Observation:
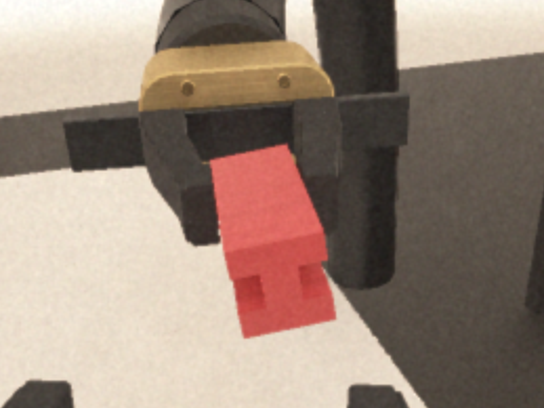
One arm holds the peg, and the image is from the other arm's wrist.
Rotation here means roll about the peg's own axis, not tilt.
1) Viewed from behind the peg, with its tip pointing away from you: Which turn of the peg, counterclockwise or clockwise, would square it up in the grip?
counterclockwise
